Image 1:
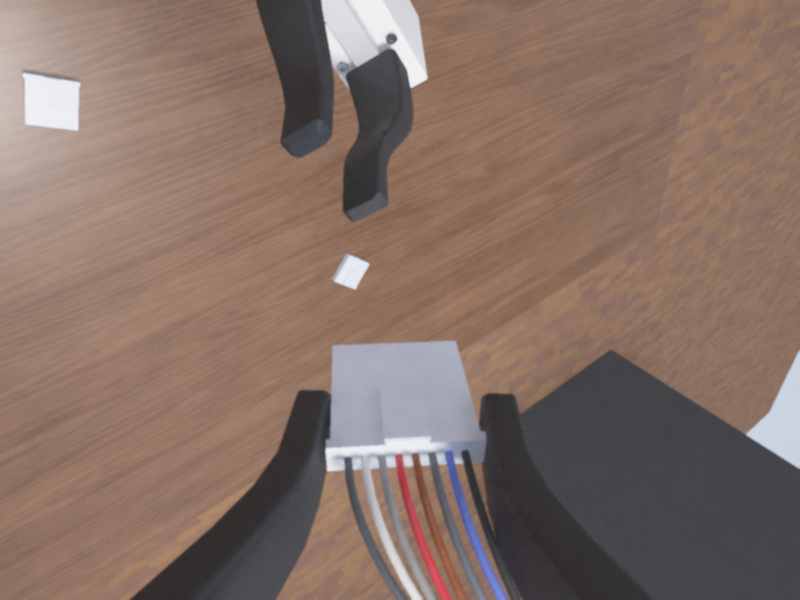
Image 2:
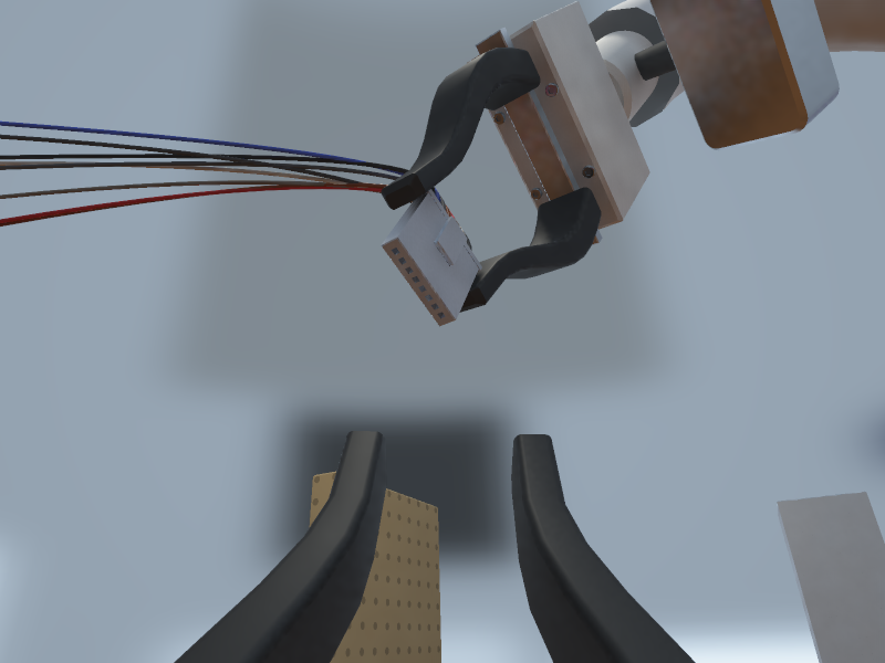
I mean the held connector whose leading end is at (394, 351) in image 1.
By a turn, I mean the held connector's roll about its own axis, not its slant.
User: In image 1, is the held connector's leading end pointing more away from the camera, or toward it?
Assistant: away
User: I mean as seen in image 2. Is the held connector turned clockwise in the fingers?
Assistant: no
